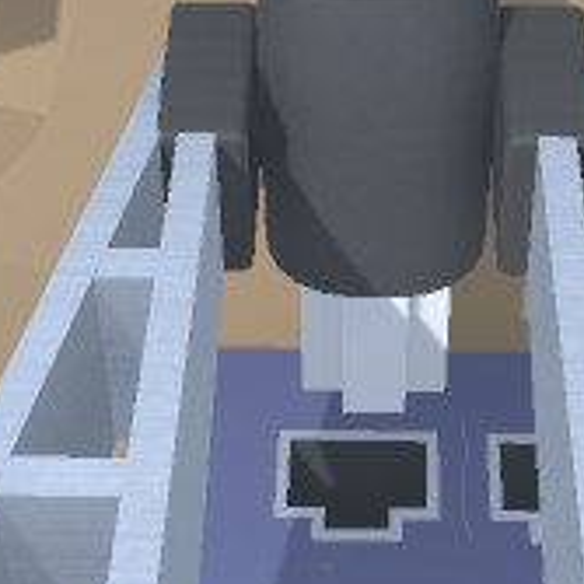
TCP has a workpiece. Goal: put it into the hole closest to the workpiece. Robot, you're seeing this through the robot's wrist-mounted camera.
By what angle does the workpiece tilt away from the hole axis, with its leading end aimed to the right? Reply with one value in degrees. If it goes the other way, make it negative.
0
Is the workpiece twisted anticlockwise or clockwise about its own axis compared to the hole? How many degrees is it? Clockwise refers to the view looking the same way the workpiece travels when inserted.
0°
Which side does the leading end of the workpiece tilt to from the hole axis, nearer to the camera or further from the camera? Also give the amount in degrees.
0°
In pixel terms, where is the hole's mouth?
(357, 473)
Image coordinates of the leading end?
(373, 361)
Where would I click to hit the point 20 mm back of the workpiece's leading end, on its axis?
(375, 191)
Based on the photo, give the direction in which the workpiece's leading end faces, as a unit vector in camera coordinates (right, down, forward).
[0.00, 0.77, 0.64]
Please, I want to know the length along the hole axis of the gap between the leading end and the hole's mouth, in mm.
15.6
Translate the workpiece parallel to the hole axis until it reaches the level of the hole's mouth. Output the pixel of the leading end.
(372, 474)
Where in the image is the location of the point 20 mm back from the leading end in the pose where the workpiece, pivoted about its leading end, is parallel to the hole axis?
(376, 191)
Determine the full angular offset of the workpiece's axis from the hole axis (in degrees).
0
